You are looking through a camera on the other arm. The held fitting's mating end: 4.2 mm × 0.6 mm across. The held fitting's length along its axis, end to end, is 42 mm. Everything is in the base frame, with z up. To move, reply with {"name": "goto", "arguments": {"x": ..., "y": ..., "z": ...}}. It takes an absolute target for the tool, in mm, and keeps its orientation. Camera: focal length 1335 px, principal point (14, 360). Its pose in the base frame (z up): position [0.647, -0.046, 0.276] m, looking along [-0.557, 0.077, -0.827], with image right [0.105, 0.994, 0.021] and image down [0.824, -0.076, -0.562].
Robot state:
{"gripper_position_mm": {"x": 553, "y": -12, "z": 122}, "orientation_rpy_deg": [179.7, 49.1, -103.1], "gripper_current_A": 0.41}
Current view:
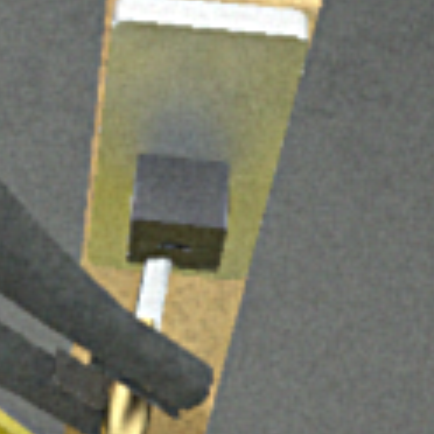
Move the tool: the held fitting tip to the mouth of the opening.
{"name": "goto", "arguments": {"x": 546, "y": -7, "z": 116}}
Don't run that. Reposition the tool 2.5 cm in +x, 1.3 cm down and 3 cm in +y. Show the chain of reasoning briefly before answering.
Now at {"x": 553, "y": -12, "z": 122}
Move by {"x": 25, "y": 30, "z": -13}
x: 553 + 25 = 578
y: -12 + 30 = 18
z: 122 - 13 = 109
Final answer: {"name": "goto", "arguments": {"x": 578, "y": 18, "z": 109}}
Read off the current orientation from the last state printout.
[179.7, 49.1, -103.1]
